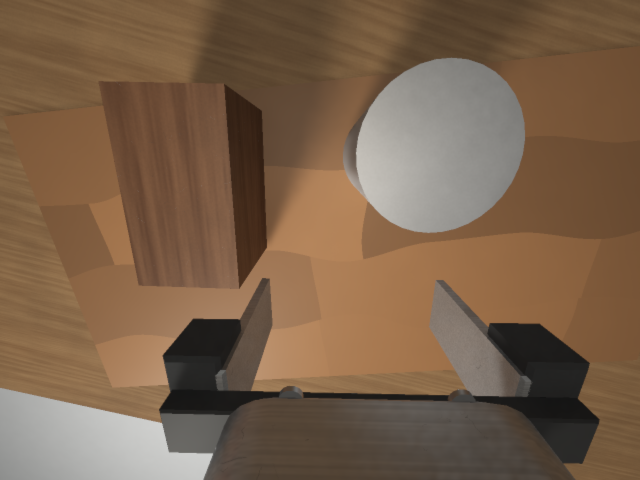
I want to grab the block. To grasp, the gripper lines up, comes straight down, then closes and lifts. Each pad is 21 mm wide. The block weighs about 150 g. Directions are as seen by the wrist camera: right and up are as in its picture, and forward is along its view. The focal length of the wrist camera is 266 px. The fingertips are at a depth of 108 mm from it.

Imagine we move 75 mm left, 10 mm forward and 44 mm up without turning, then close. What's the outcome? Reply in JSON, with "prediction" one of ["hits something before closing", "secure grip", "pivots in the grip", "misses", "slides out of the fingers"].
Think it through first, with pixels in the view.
Open fingertips: (108, 198) and (252, 199)
Their height above the table: 56 mm
Way in: clear.
The fingers overlap it by 5 mm from their tips.
Width at the pads: 47 mm
Once gripped, the pads press on it head-on.
Weight: about 150 g
Center of mass: (207, 188), 2 mm horizontally from the middle of where it's gripped
The pads can hold that.
Answer: {"prediction": "secure grip"}
